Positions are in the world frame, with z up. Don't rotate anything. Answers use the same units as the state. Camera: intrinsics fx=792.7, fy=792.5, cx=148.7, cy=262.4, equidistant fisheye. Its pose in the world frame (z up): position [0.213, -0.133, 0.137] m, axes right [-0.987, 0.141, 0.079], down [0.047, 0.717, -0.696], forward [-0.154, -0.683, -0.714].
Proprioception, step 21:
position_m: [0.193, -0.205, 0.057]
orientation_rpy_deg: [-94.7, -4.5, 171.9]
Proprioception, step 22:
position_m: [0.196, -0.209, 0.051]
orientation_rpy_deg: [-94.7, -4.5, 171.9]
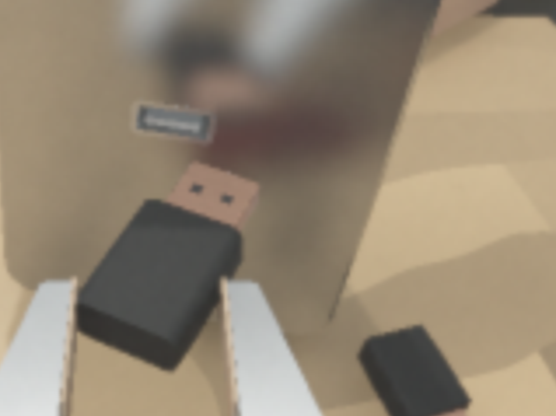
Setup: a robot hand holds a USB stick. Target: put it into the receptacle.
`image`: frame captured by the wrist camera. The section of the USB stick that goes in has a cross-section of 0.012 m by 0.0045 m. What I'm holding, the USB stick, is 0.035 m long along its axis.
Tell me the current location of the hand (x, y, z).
[0.196, -0.209, 0.051]
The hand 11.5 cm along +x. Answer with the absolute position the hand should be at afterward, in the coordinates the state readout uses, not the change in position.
[0.311, -0.209, 0.051]
